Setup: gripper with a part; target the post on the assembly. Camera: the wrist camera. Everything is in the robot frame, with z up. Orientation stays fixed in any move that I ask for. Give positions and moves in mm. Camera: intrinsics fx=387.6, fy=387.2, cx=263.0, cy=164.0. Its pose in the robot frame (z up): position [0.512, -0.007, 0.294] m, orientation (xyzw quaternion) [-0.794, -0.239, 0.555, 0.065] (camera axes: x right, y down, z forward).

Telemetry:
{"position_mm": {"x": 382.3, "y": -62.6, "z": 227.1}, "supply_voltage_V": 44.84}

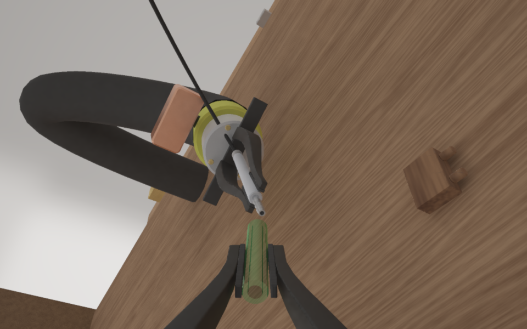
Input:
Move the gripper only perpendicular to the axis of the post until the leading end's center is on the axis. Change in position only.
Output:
{"x": 1.0, "y": -1.5, "z": -8.4}
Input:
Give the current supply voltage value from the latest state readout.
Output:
44.84 V
